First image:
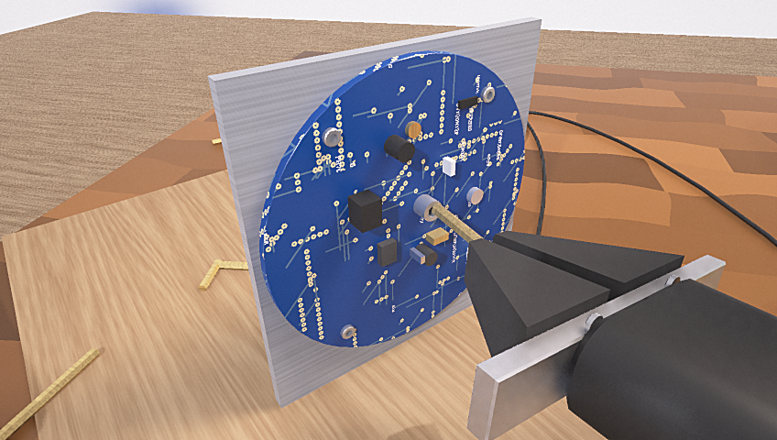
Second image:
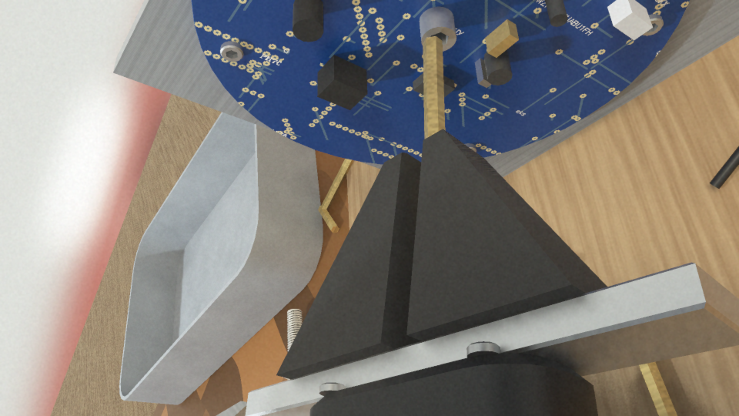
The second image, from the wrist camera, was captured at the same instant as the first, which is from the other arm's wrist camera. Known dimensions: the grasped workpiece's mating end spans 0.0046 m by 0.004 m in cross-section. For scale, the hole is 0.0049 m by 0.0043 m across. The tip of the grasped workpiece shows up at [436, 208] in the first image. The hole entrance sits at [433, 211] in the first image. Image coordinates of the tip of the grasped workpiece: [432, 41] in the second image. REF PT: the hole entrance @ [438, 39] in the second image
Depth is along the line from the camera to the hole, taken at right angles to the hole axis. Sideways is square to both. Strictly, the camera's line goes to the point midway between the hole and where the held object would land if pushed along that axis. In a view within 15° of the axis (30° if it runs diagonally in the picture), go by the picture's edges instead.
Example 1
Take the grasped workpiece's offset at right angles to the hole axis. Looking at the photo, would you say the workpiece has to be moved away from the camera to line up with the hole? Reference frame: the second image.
Yes

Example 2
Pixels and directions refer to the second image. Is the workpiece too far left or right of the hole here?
left

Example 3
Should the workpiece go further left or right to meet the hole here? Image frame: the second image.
right

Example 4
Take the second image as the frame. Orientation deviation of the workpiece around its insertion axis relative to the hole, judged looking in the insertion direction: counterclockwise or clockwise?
clockwise

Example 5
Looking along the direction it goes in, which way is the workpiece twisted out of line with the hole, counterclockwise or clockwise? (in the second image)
It's twisted 8° clockwise out of line.

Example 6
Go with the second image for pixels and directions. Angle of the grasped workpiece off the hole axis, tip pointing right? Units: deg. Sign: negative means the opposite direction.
4
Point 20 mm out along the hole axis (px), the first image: [470, 236]
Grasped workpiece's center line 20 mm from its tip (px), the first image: [469, 235]
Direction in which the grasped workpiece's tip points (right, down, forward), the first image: [-0.48, -0.47, 0.74]
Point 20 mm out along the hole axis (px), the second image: [446, 106]
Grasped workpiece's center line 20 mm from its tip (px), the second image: [434, 113]
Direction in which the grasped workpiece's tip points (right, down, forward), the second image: [0.02, -0.91, 0.40]
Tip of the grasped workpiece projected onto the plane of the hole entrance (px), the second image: [431, 36]
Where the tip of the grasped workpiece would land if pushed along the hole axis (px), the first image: [433, 206]

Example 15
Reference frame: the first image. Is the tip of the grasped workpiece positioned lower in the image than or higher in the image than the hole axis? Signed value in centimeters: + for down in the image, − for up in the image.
-0.16

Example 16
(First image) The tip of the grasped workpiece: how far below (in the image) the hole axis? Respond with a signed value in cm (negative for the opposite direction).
-0.16
